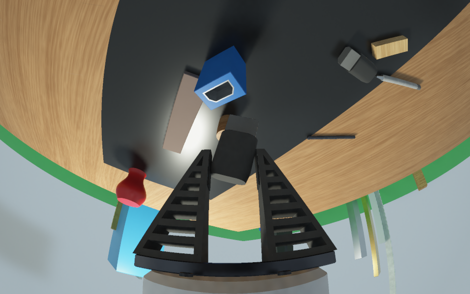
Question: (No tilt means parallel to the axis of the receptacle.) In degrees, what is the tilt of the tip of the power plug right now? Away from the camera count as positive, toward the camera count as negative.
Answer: -12°

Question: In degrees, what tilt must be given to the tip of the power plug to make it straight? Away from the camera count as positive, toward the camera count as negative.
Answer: +12°

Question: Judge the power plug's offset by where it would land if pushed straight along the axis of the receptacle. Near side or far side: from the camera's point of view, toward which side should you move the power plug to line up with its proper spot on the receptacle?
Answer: Near side

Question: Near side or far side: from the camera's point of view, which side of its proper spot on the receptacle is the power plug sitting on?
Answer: Far side

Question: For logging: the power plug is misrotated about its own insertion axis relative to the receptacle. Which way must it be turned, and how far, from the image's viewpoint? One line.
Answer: counterclockwise 31 degrees

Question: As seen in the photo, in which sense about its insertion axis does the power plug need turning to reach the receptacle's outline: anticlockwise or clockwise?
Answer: anticlockwise

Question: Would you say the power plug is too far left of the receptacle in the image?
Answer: No

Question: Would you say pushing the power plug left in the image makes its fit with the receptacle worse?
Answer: No

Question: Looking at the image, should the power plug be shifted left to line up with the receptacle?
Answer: Yes

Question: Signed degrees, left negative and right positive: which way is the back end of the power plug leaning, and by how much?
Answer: -12°
